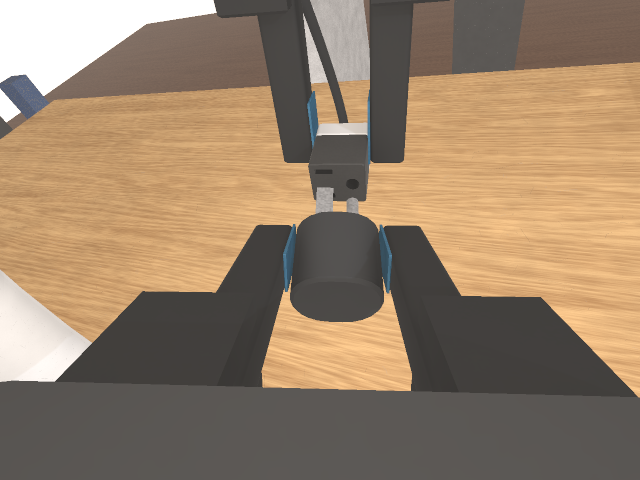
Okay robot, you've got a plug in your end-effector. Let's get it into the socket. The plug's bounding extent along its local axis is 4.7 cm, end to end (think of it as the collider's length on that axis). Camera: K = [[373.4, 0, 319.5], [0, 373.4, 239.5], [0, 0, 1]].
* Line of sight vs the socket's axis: 42°
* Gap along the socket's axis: 5.2 mm
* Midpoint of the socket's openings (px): (337, 184)
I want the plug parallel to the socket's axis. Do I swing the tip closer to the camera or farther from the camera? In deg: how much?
Closer, 1°
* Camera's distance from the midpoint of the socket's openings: 15.2 cm
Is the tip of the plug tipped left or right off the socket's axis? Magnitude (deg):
Left, 6°
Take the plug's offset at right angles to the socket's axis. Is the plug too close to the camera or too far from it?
Too far
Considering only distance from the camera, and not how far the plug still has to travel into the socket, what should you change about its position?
Move it closer to the camera
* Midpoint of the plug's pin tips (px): (337, 200)
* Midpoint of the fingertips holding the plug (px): (337, 240)
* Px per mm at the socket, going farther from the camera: 1.9
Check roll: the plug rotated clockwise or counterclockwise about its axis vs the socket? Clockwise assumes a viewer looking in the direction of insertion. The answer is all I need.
Clockwise
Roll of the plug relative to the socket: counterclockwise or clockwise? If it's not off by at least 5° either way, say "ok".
Clockwise
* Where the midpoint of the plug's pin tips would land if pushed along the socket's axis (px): (339, 191)
